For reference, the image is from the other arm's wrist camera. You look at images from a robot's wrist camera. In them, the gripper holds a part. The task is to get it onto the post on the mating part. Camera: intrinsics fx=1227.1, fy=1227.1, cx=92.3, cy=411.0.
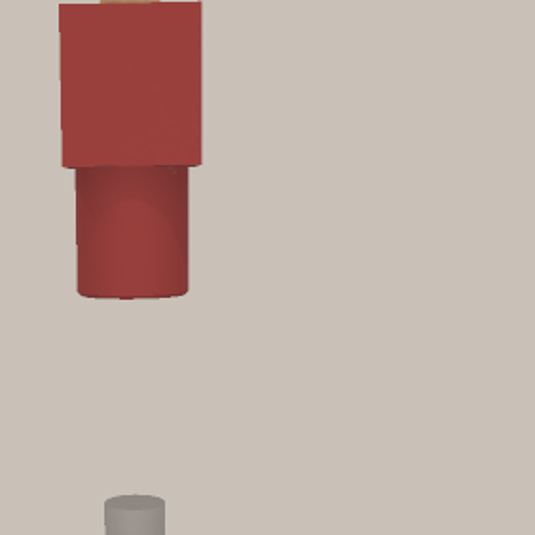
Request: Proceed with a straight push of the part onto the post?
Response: Yes. It's lined up and straight, so push it straight on.
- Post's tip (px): x=134, y=502
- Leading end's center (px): x=133, y=294
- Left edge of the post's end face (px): x=104, y=502
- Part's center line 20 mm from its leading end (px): x=130, y=62
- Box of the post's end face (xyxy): [104, 494, 165, 510]
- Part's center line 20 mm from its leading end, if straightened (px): x=130, y=62
